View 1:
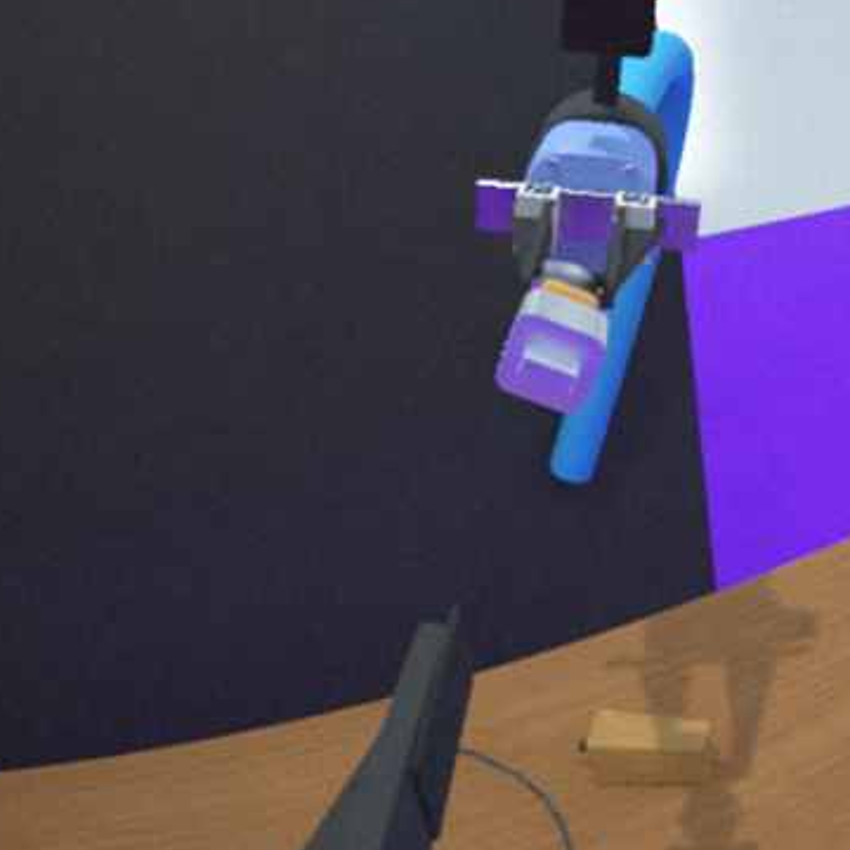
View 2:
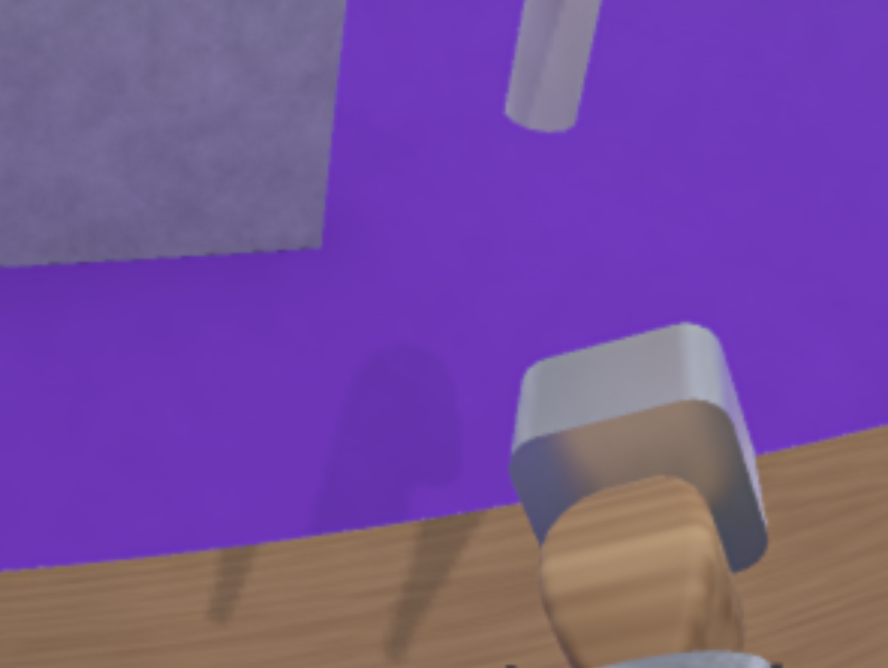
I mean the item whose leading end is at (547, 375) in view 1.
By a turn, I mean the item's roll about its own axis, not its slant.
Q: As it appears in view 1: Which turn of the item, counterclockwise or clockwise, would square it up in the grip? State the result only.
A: Counterclockwise

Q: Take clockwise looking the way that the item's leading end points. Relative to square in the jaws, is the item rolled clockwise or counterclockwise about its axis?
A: Counterclockwise

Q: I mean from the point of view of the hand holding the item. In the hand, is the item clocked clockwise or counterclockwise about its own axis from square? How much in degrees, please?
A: Counterclockwise, 16.9 degrees

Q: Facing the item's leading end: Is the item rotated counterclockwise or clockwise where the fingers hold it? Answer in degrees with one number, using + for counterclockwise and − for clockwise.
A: -16.9
